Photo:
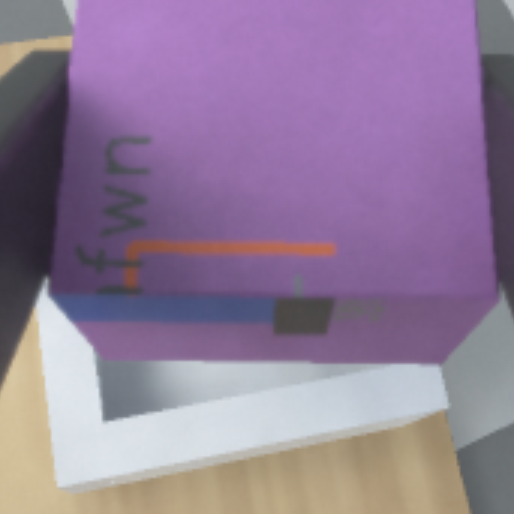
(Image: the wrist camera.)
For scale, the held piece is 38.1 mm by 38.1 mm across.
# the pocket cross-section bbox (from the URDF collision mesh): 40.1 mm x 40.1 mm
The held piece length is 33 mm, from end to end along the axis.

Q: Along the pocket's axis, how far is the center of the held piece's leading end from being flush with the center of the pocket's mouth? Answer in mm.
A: Hard to tell when looking along the axis: about 13 to 29 mm. A side view would help.
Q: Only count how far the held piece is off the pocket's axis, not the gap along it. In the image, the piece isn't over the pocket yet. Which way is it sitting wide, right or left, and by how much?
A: Right, 4.4 mm
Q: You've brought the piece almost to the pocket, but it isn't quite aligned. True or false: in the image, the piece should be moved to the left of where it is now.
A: True
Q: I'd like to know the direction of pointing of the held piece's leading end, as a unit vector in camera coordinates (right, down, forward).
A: [0.00, 0.41, 0.91]
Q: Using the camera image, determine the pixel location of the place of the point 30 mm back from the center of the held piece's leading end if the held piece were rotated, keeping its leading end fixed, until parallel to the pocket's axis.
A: (309, 108)
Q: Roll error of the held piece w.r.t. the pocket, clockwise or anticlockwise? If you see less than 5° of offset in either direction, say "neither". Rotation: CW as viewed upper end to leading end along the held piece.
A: clockwise
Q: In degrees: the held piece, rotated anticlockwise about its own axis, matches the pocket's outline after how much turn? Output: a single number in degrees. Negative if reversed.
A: 12
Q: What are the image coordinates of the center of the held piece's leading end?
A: (274, 201)
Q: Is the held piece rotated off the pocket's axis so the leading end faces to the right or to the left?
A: right
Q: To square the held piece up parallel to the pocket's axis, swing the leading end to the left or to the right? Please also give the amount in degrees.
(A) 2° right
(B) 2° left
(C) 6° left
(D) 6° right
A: C
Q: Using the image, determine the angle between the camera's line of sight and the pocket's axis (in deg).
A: 15°
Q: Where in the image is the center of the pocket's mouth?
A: (223, 251)
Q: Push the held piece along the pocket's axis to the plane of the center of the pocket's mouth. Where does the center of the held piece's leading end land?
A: (254, 254)
